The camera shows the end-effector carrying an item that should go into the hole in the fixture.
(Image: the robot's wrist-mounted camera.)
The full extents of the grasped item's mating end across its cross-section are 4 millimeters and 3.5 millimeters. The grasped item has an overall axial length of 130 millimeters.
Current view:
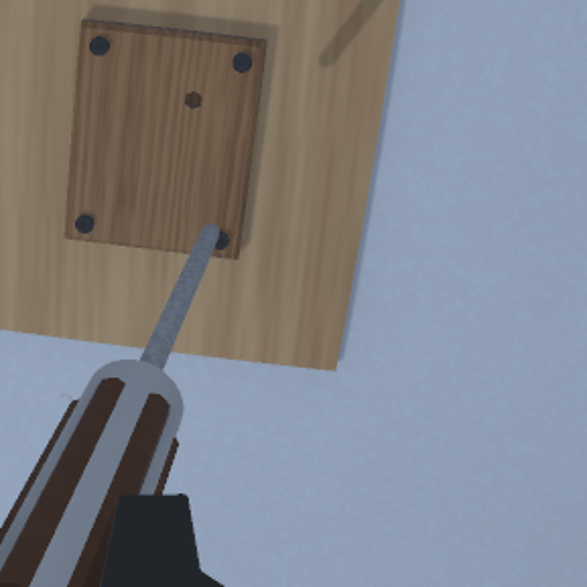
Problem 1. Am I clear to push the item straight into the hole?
Not yet. Tilt the item's tail end 6 deg right, pivoting on its leading end. Roll it 10 deg clockwise, as seen from its tail end. Move the item 5.7 mm left and 22.1 mm up in the image. Then push it straight in.
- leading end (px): (211, 230)
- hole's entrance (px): (193, 100)
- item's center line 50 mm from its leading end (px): (166, 330)
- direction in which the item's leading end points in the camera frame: [0.14, -0.35, 0.93]
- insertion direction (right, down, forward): [0.03, -0.34, 0.94]
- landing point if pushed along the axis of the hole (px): (216, 186)
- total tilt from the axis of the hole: 6 deg
